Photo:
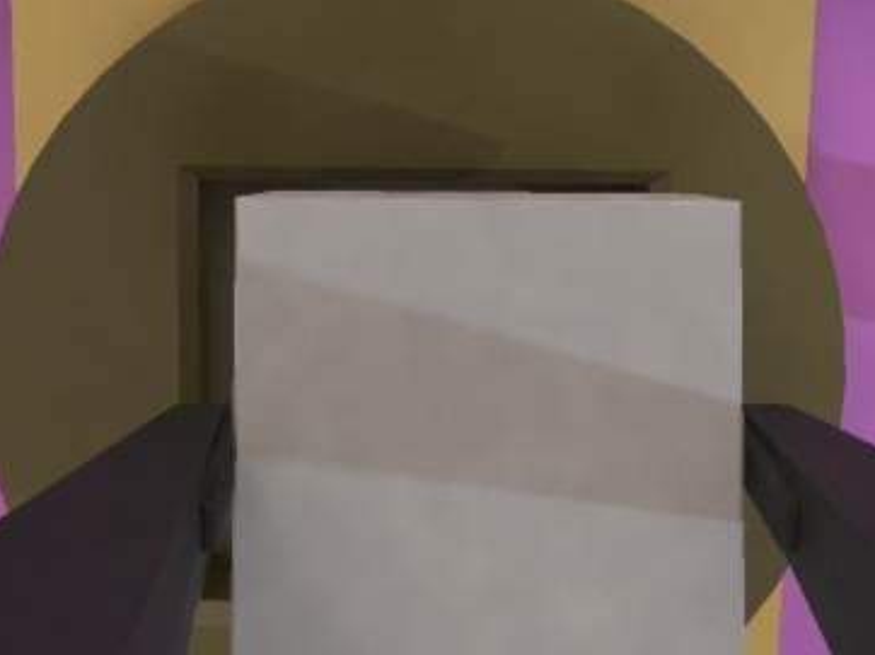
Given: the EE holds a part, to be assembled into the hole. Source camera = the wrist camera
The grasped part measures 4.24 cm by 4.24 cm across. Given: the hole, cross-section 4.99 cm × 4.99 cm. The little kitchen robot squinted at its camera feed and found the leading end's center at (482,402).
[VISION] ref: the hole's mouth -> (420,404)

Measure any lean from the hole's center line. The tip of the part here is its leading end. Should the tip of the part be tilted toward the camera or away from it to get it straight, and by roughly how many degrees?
Toward the camera, 12°

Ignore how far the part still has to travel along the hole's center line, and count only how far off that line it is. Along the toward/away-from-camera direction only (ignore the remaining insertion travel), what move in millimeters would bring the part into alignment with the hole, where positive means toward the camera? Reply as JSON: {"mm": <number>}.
{"mm": -5.0}

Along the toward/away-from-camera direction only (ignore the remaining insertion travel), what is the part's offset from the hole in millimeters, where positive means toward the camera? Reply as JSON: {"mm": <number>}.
{"mm": 5.0}

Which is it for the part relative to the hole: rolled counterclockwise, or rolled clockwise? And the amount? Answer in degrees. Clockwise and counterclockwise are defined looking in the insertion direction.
1° counterclockwise

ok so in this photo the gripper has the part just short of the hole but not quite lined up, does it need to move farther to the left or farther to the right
farther to the left

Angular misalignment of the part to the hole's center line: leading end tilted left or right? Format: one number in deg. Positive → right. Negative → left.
+2

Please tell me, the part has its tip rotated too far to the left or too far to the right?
Too far to the right.
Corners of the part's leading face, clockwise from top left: (276,190), (692,193), (695,621), (272,610)
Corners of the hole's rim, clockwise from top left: (195,183), (653,188), (635,614), (198,609)
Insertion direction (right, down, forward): [0.00, -0.15, 0.99]
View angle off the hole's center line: 22°
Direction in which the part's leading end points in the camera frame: [0.06, 0.06, 1.00]
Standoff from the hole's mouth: 14.1 mm
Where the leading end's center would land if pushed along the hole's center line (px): (473,354)
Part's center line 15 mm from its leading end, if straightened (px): (494,464)
